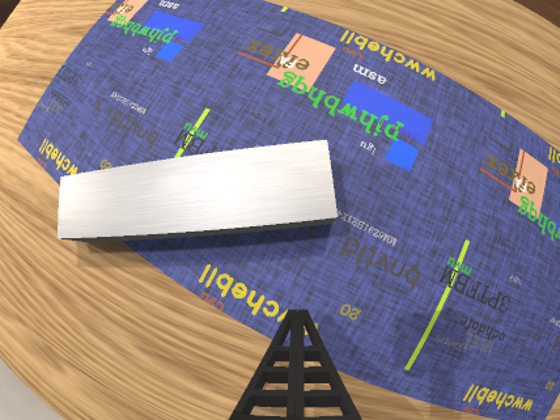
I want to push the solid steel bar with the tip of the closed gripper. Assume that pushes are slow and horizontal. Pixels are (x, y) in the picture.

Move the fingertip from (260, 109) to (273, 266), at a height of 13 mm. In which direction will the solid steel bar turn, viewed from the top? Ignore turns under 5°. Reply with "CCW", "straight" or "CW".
CW
